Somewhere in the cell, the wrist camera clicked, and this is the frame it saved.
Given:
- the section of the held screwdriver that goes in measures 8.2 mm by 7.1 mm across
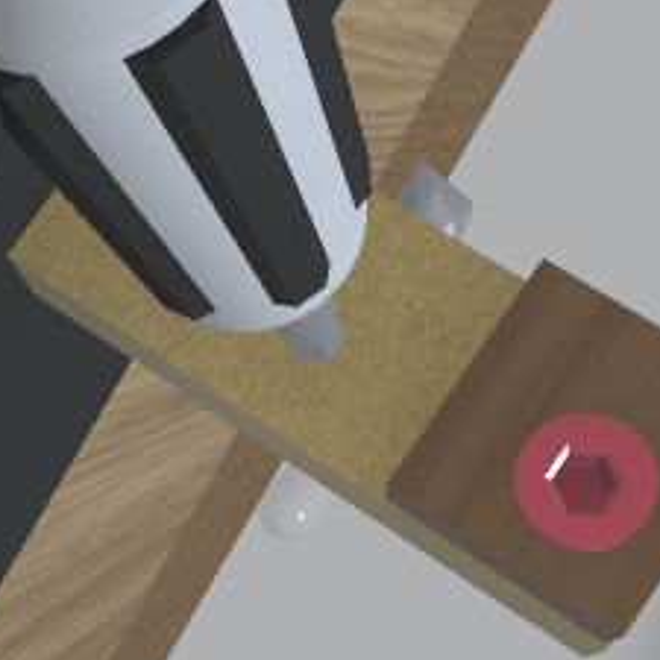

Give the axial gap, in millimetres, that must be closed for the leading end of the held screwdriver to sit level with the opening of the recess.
Unclear when looking along the axis: about 0 to 10 mm. A look from the side would settle it.

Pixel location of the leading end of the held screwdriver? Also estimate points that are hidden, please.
(315, 336)

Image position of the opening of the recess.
(586, 480)

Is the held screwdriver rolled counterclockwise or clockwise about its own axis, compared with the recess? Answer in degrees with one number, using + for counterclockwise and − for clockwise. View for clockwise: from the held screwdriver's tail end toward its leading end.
+1

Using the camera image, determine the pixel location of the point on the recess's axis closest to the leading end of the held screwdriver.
(588, 477)

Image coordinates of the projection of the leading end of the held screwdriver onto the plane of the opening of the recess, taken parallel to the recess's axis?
(316, 340)

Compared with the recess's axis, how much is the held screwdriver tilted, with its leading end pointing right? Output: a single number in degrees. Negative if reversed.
+7

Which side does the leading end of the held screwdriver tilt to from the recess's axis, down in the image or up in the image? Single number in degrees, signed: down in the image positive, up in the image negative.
-2

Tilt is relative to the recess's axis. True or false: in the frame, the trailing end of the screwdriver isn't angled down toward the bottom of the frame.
False

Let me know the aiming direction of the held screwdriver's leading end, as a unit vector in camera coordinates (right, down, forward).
[0.26, 0.15, 0.95]

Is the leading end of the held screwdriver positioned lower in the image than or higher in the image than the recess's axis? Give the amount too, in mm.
20.6 mm higher

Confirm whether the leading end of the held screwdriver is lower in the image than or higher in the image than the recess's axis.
Higher

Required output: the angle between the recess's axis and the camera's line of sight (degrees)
15
